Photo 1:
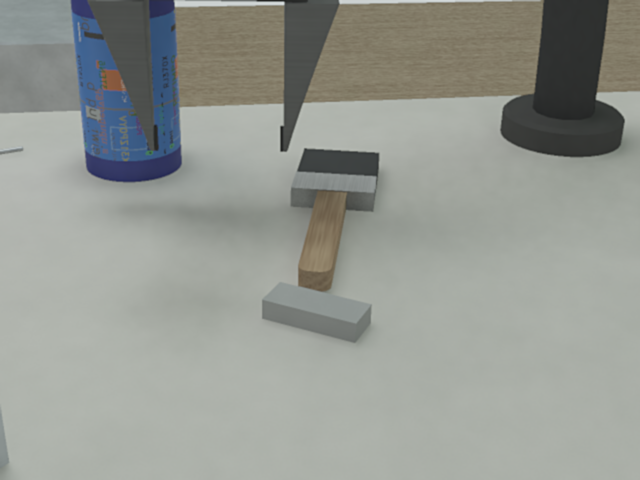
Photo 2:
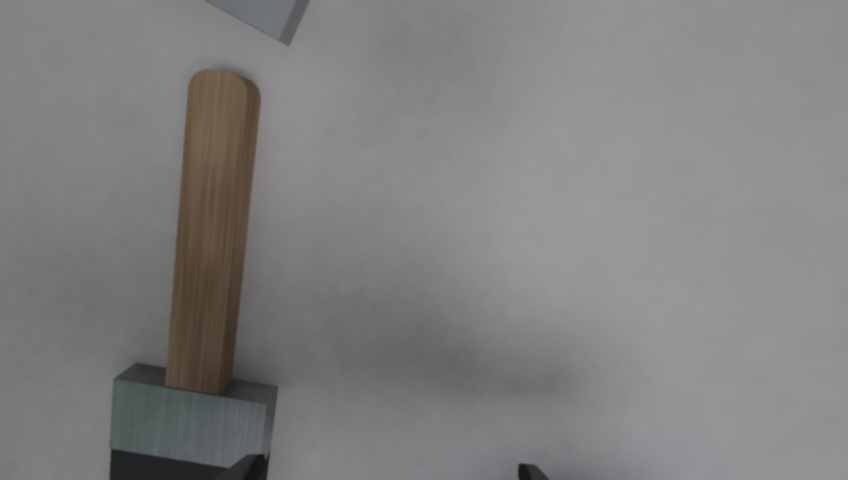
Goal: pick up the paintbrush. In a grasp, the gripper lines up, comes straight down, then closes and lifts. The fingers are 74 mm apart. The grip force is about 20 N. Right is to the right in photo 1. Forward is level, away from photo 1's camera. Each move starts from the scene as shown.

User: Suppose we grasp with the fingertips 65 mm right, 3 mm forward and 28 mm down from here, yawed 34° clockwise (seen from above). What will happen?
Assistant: It's held firmly, and lifts cleanly.

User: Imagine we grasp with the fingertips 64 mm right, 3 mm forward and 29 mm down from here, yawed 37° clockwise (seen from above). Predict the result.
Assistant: It's held firmly, and lifts cleanly.

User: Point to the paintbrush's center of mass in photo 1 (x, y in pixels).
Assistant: (332, 198)
